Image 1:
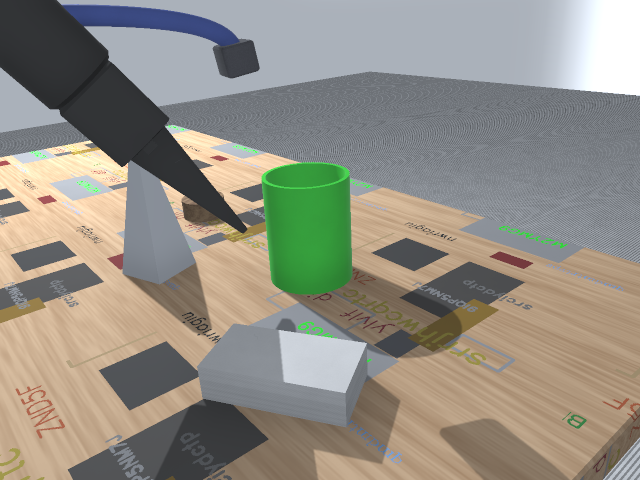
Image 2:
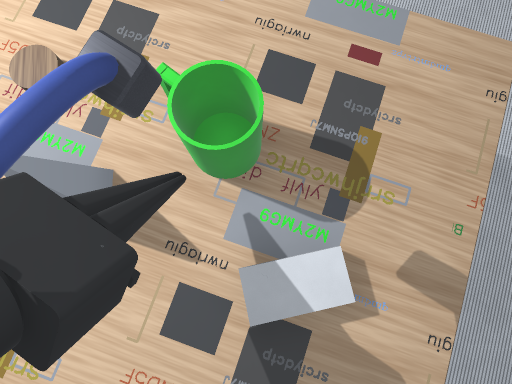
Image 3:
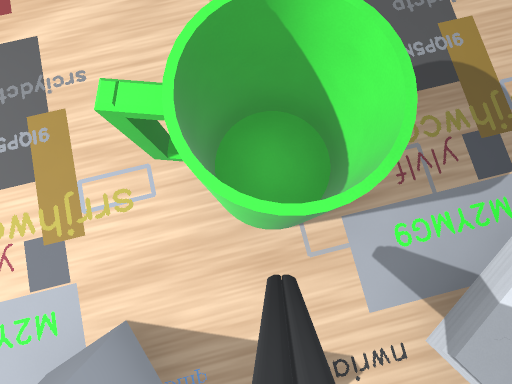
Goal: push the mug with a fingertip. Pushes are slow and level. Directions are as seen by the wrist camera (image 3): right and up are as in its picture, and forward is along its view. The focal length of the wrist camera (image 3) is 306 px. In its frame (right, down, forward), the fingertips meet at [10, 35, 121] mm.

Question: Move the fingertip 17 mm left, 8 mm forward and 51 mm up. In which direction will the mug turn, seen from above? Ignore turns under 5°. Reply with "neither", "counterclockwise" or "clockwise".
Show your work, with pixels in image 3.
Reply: The push goes from [281, 279] to [239, 154].
In image 3, it goes mostly up.
The center of mass is at [264, 144]. Projected to the push's height, it's at [265, 132].
The push's line passes left of the center of mass.
Pushing up, left of the center of mass, turns it clockwise.
Answer: clockwise

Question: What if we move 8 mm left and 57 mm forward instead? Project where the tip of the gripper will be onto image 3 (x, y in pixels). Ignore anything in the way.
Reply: [258, 251]

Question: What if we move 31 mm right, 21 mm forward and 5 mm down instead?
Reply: [343, 276]
